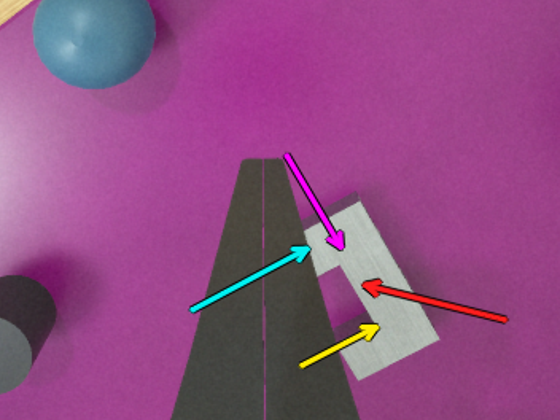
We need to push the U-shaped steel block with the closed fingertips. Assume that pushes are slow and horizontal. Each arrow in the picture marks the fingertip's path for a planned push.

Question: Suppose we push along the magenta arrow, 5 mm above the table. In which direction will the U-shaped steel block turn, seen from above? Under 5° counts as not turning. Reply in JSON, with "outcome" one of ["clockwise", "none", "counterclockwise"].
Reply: {"outcome": "none"}
